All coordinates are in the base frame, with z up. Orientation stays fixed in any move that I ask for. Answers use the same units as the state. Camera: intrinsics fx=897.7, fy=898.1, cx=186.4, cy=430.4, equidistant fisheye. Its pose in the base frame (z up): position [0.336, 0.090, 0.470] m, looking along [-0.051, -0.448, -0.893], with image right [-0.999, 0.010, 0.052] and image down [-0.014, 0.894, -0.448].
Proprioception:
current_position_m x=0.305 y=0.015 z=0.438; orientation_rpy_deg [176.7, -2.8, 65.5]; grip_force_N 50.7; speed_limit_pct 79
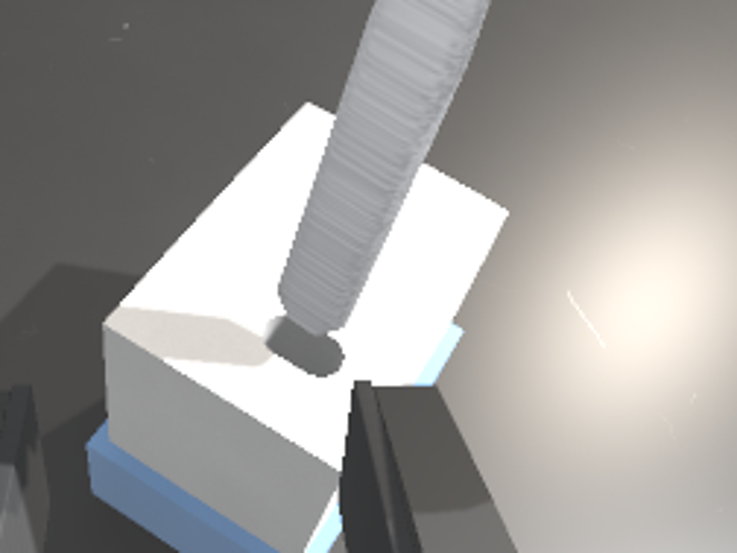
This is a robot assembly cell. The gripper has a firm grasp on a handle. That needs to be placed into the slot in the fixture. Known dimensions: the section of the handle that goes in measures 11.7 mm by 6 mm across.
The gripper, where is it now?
x=0.305 y=0.015 z=0.438
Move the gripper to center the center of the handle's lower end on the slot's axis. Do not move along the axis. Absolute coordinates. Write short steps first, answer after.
Now at x=0.305 y=0.015 z=0.438
Move by x=-0.001 y=0.000 z=0.000
x: 0.305 - 0.001 = 0.304
y: 0.015 + 0.000 = 0.015
z: 0.438 + 0.000 = 0.438
Answer: x=0.304 y=0.015 z=0.438
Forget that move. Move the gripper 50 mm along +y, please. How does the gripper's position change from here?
x=0.000 y=0.050 z=0.000
